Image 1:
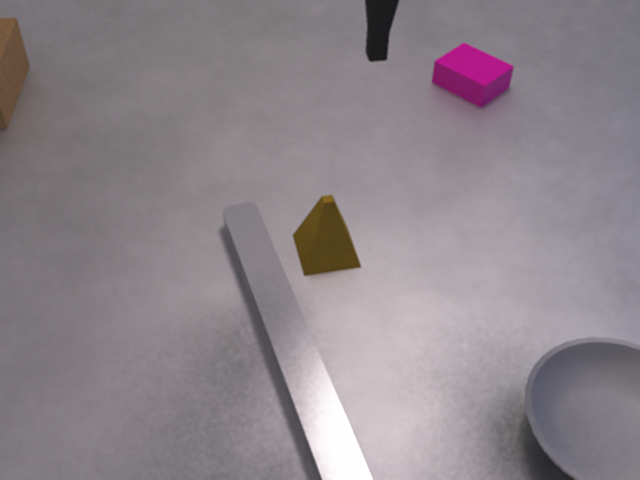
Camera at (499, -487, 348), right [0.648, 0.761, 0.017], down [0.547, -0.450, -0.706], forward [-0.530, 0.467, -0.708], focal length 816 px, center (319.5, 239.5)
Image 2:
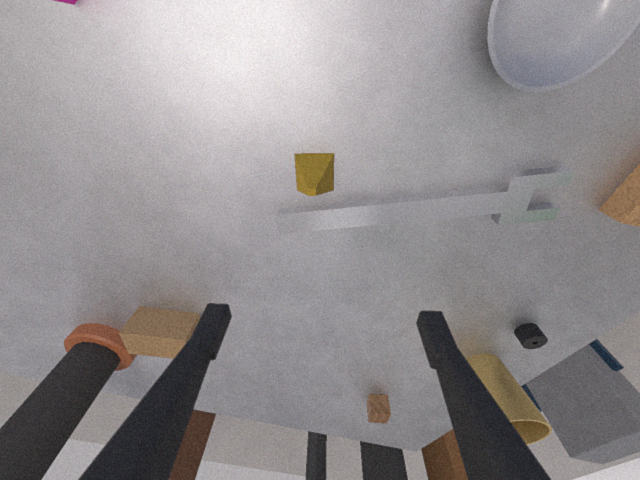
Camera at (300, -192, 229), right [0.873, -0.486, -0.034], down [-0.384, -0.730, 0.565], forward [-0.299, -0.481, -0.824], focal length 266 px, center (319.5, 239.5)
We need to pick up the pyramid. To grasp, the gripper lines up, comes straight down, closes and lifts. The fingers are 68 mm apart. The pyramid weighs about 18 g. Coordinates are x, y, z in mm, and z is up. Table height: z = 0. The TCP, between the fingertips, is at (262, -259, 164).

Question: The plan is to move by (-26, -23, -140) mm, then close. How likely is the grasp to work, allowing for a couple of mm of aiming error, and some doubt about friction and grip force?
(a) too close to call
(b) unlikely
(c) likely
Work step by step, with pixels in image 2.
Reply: Open fingertips: (274, 209) and (352, 211)
Their height above the table: 24 mm
Way in: clear.
Between the pads: nothing. They close 14 mm to the side of it.
Answer: b

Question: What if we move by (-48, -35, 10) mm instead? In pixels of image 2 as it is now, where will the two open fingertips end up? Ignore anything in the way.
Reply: (193, 405) and (343, 412)

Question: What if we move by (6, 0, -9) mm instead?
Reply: (250, 286) and (427, 292)
